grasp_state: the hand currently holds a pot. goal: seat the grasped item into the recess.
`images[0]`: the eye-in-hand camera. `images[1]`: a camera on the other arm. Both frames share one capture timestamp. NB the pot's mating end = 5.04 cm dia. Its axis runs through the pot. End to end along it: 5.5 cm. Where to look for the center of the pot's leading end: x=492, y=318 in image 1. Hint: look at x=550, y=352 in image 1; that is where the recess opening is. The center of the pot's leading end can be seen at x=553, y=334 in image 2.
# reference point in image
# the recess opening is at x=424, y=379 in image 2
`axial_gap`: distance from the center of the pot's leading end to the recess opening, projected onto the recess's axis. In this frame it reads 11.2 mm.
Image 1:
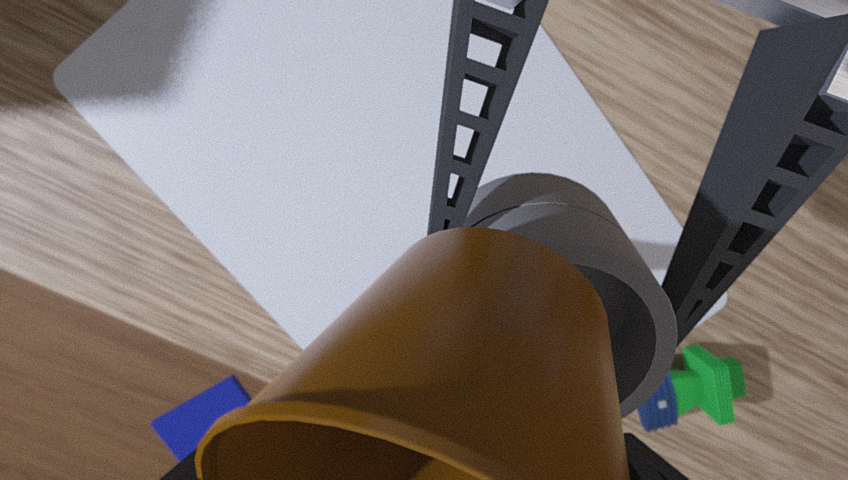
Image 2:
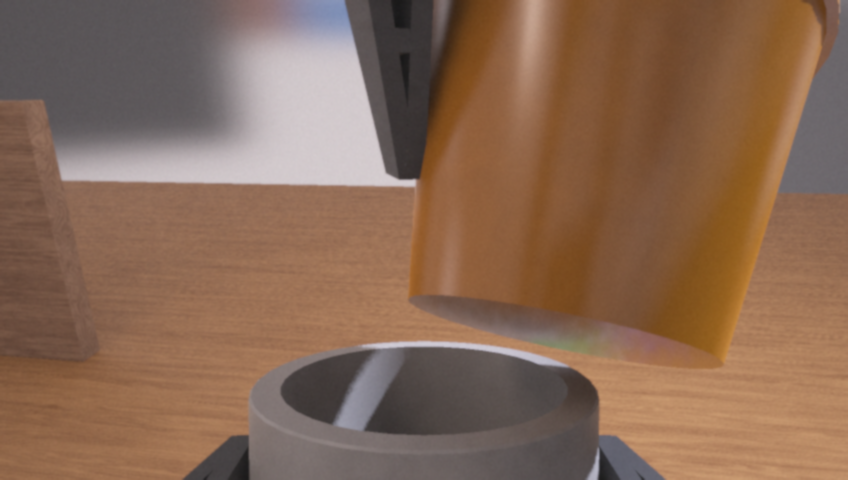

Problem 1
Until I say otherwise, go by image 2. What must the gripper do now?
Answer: Swing the pot's tail end 11 degrees left and 17 degrees toward the camera, pivoting on its leading end. Shift the pot 23.0 mm left and 9.3 mm away from the camera. Then slide it straight in.
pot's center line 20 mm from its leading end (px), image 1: x=467, y=387
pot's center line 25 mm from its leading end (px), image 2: x=577, y=196
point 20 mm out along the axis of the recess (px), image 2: x=424, y=274
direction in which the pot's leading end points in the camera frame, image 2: [-0.23, 0.95, -0.23]
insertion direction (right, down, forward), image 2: [0.00, 1.00, 0.04]
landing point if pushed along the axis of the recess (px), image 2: x=552, y=400
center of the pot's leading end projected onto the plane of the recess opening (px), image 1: x=488, y=291
